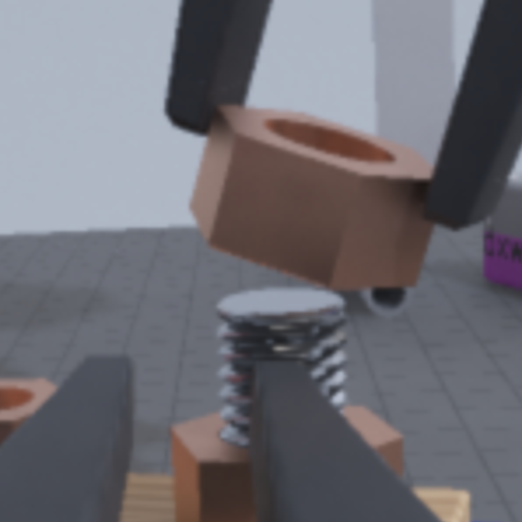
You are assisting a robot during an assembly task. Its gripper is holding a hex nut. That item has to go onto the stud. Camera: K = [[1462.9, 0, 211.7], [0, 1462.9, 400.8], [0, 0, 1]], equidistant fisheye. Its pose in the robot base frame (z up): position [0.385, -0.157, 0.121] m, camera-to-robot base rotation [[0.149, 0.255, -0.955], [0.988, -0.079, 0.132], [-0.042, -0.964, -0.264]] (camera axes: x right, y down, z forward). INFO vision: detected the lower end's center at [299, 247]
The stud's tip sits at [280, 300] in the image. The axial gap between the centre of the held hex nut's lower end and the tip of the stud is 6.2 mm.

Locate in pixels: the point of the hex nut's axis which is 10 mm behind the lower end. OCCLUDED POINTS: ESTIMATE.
[321, 169]
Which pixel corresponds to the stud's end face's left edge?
[220, 302]
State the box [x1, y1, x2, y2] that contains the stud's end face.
[221, 288, 340, 312]
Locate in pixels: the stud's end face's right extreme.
[340, 298]
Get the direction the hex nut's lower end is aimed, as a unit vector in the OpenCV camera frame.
[-0.24, 0.90, 0.37]
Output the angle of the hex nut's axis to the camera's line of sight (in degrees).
75°
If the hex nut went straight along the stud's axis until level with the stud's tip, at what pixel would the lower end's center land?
[301, 298]
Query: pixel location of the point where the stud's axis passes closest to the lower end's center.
[279, 249]
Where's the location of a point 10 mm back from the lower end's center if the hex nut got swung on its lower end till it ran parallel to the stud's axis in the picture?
[297, 165]
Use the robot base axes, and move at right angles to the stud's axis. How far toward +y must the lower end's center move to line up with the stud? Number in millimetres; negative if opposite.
-3
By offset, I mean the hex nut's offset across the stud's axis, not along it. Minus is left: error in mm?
2 mm
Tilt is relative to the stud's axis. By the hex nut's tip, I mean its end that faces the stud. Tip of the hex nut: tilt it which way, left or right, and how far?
17° to the right
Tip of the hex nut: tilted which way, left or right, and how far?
17° to the left
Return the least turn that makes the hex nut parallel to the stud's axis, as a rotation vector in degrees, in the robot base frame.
[15, -9, 0]
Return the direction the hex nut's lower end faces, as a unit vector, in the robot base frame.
[-0.16, -0.26, -0.95]
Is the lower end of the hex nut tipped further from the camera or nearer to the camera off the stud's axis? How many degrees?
Further, 6°
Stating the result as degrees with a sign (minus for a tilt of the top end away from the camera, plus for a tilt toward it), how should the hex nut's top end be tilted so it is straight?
-6°
